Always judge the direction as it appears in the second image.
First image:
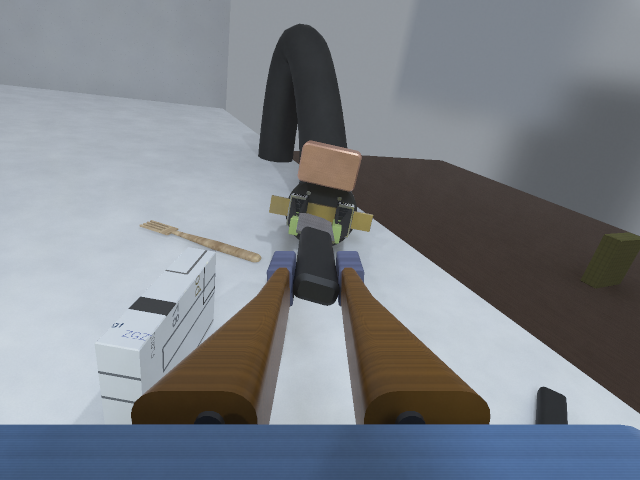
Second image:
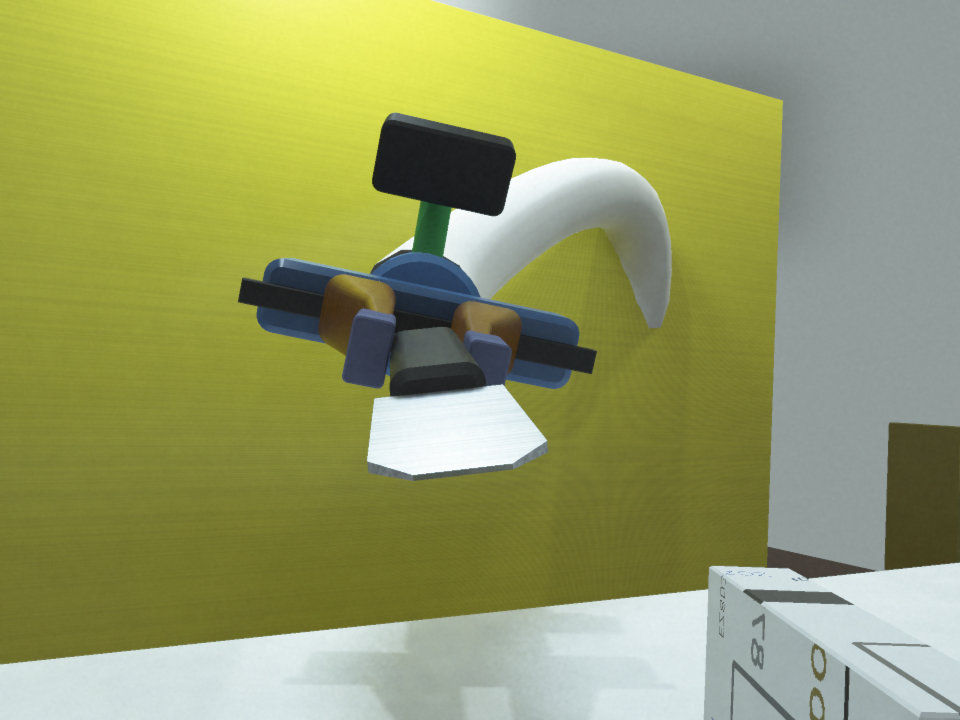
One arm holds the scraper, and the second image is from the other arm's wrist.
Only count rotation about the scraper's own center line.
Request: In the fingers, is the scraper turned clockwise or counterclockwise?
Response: Counterclockwise
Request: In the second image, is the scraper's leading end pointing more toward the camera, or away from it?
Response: Toward
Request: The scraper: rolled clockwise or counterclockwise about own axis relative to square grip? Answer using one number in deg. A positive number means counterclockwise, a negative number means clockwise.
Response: 17
